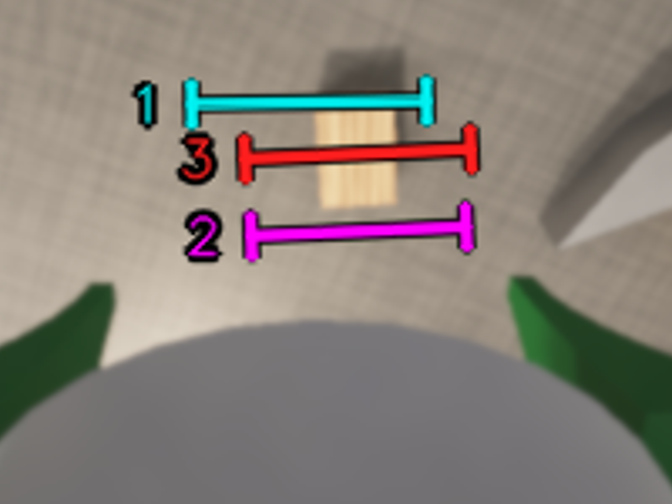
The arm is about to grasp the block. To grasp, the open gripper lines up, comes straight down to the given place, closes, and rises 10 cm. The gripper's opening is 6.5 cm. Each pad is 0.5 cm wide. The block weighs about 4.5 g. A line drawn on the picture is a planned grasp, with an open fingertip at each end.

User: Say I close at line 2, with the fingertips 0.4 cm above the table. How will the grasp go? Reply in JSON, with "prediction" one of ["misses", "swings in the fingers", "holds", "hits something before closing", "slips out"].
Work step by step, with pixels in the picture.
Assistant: Open fingertips: (251, 236) and (466, 226)
Way in: clear.
Between the pads: nothing. They close 1.0 cm to the side of it.
Answer: {"prediction": "misses"}
